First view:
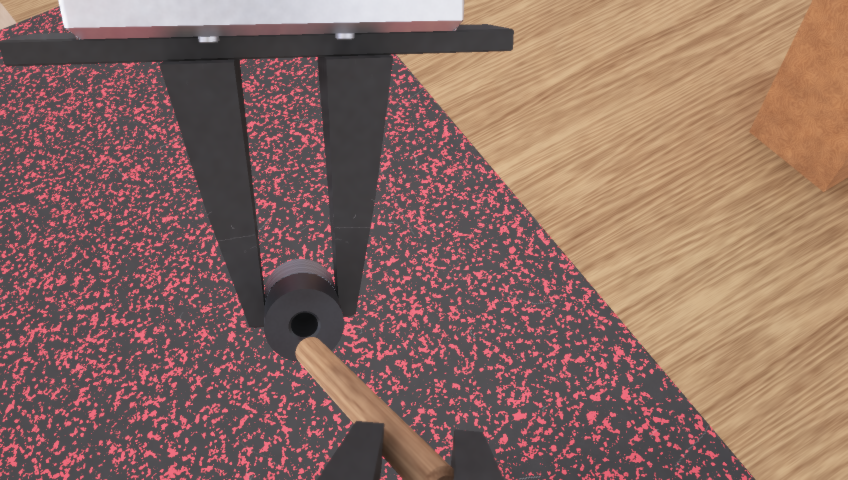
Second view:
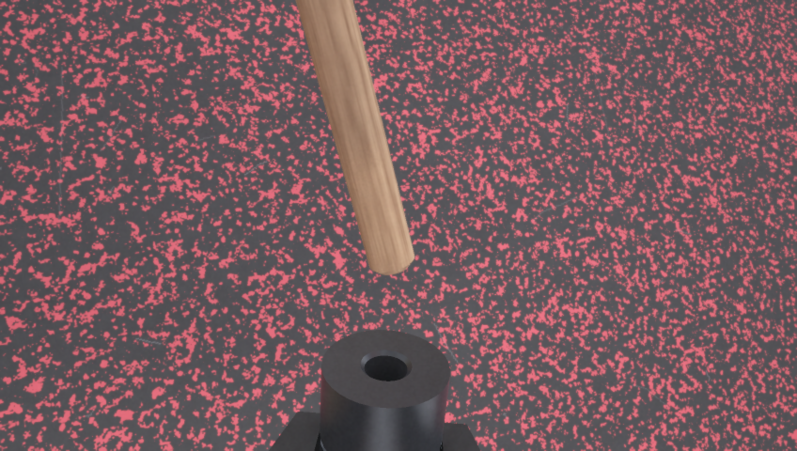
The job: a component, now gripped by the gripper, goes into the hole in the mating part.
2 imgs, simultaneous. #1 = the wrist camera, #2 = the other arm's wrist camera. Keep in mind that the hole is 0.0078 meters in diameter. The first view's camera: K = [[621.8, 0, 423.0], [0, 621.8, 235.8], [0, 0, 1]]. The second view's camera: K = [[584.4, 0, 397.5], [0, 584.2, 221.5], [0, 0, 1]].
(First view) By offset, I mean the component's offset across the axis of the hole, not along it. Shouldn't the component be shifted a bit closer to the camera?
No
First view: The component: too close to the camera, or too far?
Too close
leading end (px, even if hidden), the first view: [307, 349]
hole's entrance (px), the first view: [304, 325]
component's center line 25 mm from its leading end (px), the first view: [346, 389]
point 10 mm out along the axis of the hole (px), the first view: [306, 340]
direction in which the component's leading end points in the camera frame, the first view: [-0.50, -0.21, 0.84]
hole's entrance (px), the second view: [386, 365]
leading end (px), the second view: [393, 267]
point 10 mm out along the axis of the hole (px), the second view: [389, 316]
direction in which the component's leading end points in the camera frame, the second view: [0.22, 0.90, 0.37]
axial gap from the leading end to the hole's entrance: 20.6 mm
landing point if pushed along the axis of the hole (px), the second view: [385, 373]
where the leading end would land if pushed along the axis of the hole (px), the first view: [304, 318]
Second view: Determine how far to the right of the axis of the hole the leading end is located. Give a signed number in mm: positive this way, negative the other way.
0.0
